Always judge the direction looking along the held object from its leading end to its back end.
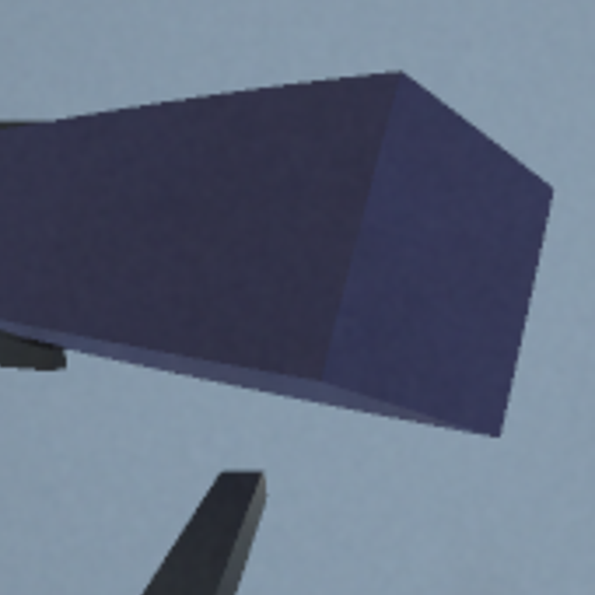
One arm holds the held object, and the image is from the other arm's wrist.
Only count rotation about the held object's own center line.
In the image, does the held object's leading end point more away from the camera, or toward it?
toward

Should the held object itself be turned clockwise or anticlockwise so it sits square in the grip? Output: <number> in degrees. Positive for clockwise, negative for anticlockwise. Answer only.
-23

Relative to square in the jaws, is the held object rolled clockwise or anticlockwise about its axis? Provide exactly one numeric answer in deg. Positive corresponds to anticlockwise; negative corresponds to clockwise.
-23
